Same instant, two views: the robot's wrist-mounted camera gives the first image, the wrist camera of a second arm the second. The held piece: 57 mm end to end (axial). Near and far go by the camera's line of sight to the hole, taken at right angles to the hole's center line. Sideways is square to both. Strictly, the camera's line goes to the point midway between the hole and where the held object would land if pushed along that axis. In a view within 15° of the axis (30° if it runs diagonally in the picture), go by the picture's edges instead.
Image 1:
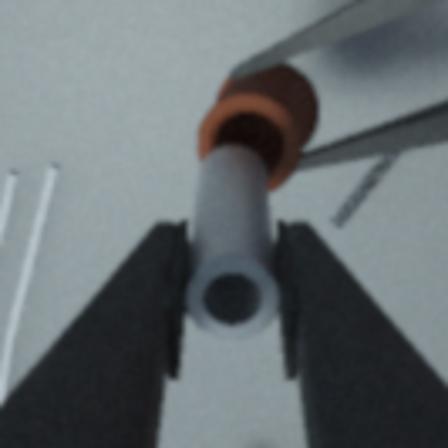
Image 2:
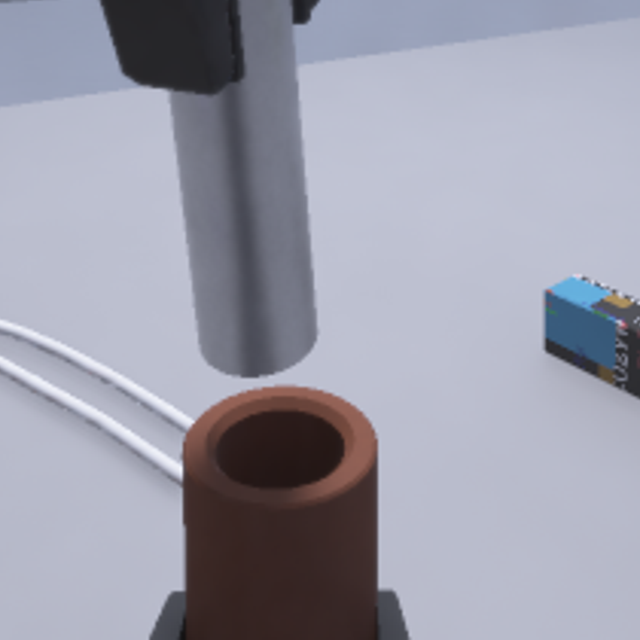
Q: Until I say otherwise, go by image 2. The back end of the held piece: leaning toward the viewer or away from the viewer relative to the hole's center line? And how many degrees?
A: Toward, 9°
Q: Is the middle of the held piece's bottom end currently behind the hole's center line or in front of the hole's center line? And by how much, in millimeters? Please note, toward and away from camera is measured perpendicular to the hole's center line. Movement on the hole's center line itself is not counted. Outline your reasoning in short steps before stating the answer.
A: Image 2: tip at (258, 335), hole at (280, 439)
Image 1: tip at (232, 179), hole at (248, 147)
Let g be the gap along the axis, d the offset away from image 2's camera, and s the offset to the right in image 2
s ≈ -2.5 mm
In image 2 it looks 11.4 mm out along the axis: 0.83 g + 0.56 d + 0.01 s = 11.4
In image 1 it looks 0.3 mm across the axis (right is positive): -0.58 d - 0.82 s = 0.3
Solving: g = 11.7 mm, d = 3.0 mm
Answer: Behind, 3.0 mm
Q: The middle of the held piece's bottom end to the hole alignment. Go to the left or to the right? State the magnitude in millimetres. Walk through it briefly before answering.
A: Tip at (258, 335), hole at (280, 439)
Gap along the axis ≈ 11.8 mm
Pushed straight in, it lands at (259, 425)
Its miss has a component of 20.4 px to the left
Scale that way ≈ 8.25 px/mm
Offset = 20.4 / 8.25 = 2.5 mm
Answer: Right, 2.5 mm
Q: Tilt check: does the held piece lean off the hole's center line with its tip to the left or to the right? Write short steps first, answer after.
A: Tip at (258, 335)
30 mm back along its center line: (236, 111)
If it were straight, that would be at (255, 95)
The difference has a component of 18.7 px to the left
At about 8.69 px/mm, that's 18.7 / 8.69 = 2.2 mm
Its back end leans asin(2.2 / 30) = 4° that way, so its tip points to the right
Answer: Right
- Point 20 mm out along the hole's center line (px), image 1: (232, 176)
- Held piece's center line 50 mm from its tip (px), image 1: (232, 280)
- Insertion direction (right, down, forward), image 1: [0.17, -0.39, 0.90]
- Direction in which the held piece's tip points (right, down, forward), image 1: [0.00, -0.39, 0.92]
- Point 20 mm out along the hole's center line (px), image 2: (278, 281)
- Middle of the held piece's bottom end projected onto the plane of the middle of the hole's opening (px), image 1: (241, 162)
